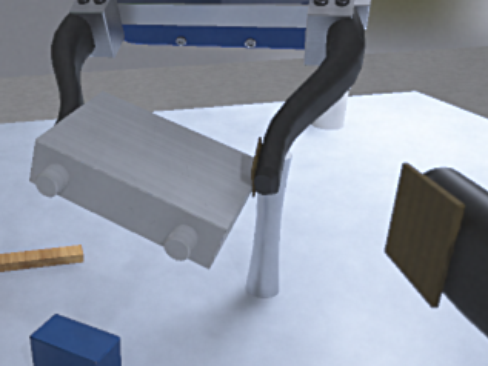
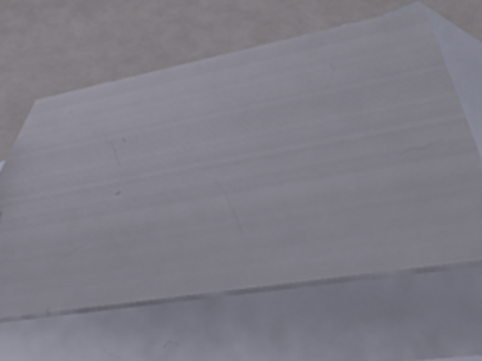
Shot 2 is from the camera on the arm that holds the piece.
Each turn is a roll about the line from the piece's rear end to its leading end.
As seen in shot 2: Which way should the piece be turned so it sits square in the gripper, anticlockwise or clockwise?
Clockwise
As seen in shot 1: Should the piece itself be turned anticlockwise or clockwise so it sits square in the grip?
Anticlockwise
